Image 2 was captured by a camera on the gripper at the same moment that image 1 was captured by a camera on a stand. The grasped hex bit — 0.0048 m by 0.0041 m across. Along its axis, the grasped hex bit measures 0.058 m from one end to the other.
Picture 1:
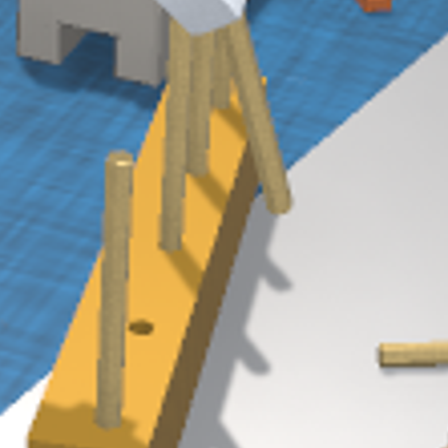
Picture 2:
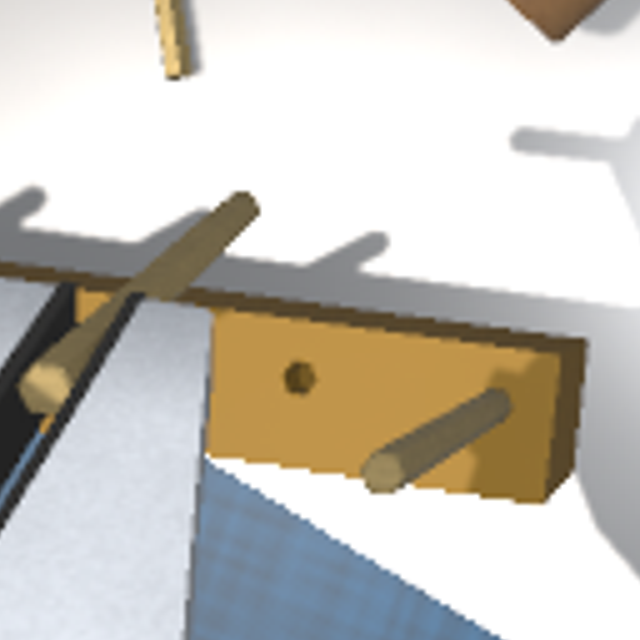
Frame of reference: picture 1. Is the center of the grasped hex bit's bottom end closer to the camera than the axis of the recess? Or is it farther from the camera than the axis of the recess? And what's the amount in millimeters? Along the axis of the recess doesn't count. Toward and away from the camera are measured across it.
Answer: 3.6 mm closer

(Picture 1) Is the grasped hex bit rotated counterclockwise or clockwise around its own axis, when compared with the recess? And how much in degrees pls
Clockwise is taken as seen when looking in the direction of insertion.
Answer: Unclear from this view: probably between 15.0° clockwise and 21.0° counterclockwise. I'd look again from closer, or from another side.

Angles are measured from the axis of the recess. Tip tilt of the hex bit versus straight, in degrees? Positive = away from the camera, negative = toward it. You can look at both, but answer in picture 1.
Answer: +7.3°

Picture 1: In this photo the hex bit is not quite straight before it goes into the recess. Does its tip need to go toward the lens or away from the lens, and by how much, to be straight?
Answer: Toward the lens, 7.3°

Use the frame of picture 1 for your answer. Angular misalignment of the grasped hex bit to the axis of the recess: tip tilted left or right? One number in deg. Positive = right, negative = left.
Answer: 15.2

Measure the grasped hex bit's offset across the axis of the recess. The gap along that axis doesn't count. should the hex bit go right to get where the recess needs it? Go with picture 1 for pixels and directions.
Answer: no

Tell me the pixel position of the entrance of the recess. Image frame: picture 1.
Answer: (141, 327)

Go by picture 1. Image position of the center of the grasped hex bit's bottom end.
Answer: (280, 207)

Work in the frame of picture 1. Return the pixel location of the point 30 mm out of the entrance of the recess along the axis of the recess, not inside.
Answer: (148, 185)

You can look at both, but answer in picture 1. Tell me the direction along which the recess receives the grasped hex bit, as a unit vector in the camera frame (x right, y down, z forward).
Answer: [-0.05, 0.90, 0.42]

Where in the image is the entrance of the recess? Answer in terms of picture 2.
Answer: (299, 378)

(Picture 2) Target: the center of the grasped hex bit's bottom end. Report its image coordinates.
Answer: (243, 207)

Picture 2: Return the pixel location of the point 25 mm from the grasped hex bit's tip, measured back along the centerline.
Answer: (177, 268)

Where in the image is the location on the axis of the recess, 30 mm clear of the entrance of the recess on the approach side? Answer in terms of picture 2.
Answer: (209, 406)

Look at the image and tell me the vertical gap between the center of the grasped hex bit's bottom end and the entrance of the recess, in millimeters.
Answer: 29.5

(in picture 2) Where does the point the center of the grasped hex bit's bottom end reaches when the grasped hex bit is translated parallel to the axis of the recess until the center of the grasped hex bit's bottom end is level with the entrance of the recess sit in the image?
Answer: (325, 210)

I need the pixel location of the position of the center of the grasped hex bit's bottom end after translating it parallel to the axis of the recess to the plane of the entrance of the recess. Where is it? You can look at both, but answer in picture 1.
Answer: (270, 347)

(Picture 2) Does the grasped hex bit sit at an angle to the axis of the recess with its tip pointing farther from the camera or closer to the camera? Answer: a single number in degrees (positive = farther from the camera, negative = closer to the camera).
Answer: 5.3

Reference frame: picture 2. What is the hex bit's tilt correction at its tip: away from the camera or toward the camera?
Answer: The tip needs 5.3° toward the camera.

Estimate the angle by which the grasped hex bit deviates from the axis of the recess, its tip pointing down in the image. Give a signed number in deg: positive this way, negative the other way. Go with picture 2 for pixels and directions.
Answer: -16.0
